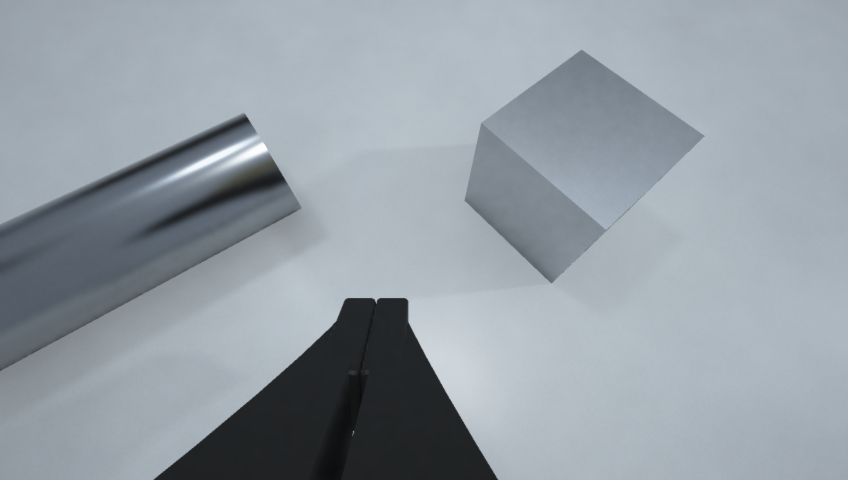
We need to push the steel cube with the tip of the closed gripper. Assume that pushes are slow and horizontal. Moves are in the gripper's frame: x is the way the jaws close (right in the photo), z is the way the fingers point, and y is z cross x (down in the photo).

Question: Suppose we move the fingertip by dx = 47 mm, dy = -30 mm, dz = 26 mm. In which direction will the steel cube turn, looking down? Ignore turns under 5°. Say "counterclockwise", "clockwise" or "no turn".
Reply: no turn
